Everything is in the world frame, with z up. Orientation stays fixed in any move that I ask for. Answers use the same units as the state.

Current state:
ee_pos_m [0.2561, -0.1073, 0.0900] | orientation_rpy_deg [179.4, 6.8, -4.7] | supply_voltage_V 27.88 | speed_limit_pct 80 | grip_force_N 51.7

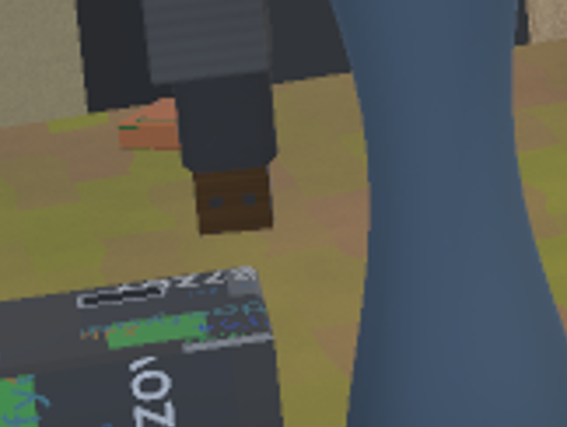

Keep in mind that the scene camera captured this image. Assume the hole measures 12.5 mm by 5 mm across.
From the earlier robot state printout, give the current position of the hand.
[0.2561, -0.1073, 0.0900]
